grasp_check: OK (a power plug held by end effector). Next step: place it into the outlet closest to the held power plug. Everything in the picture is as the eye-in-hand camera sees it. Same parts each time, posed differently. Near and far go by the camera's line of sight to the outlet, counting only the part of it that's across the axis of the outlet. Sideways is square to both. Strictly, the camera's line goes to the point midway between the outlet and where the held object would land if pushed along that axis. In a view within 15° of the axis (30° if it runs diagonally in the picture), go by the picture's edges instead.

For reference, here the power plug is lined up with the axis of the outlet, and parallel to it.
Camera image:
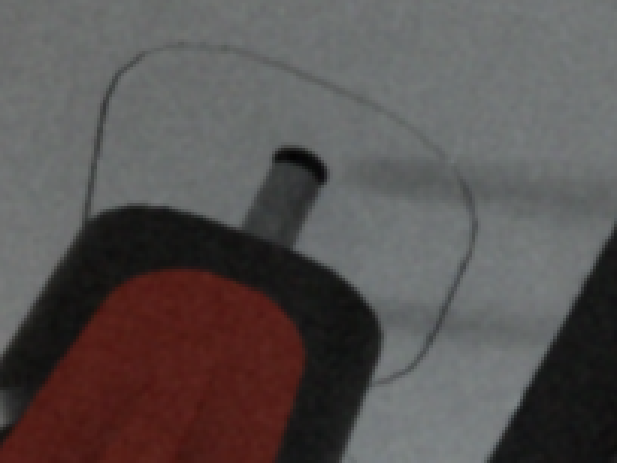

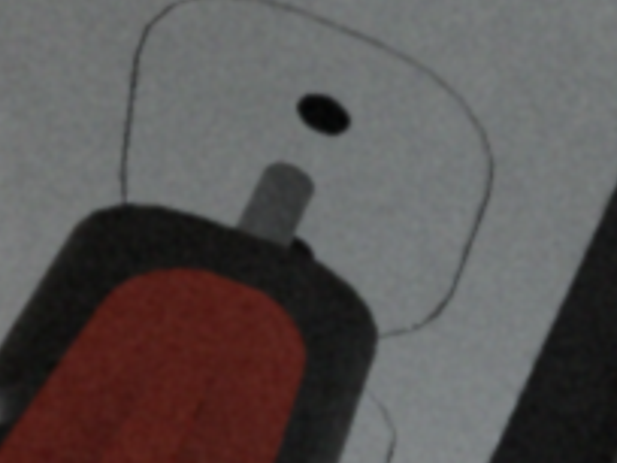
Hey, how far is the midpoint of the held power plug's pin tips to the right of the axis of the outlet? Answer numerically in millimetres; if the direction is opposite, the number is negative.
0
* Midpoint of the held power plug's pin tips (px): (273, 250)
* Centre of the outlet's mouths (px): (306, 186)
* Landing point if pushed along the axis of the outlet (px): (304, 185)

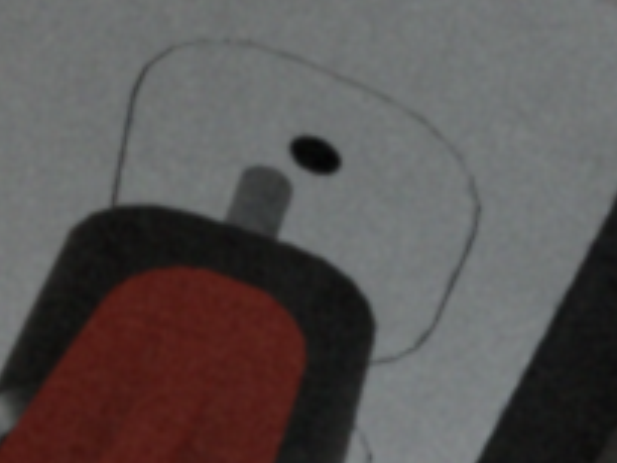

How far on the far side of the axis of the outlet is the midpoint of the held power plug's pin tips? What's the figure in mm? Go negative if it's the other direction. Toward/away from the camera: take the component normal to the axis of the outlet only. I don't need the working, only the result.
-3

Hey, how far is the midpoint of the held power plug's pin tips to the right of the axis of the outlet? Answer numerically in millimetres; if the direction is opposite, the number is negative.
-2
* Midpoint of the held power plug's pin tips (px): (247, 255)
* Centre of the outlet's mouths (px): (294, 221)
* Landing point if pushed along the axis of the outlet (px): (280, 189)

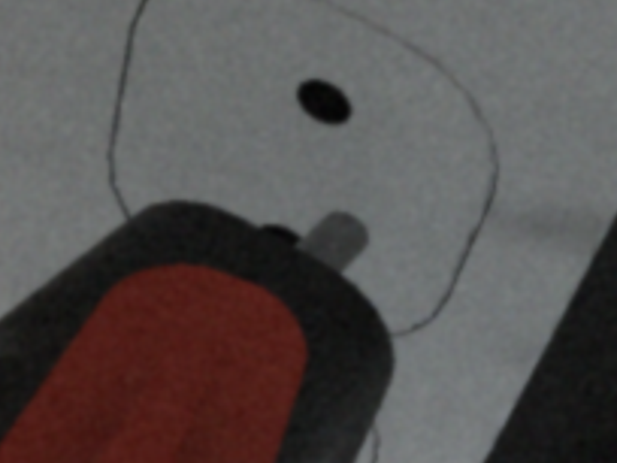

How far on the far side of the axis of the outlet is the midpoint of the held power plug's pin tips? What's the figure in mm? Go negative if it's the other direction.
8

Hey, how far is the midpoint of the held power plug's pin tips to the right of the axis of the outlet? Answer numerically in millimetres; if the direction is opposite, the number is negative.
7
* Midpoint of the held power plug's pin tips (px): (320, 302)
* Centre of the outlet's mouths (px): (301, 175)
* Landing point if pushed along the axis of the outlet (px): (339, 265)

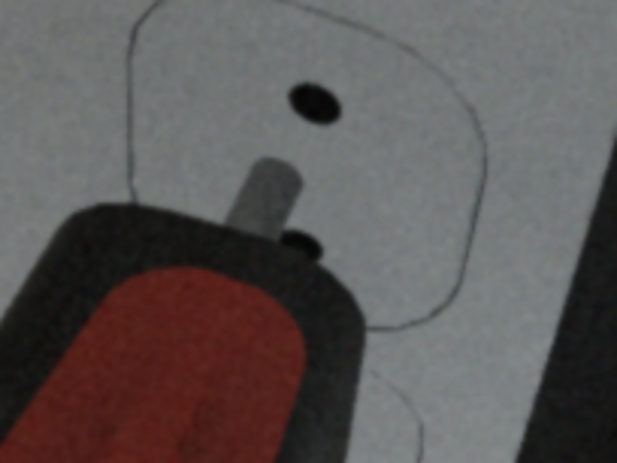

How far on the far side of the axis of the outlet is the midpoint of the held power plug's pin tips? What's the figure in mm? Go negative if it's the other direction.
0

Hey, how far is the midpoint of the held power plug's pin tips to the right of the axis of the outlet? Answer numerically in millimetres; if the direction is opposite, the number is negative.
0
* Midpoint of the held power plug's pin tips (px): (272, 248)
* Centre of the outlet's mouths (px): (306, 178)
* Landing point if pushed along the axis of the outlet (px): (305, 178)
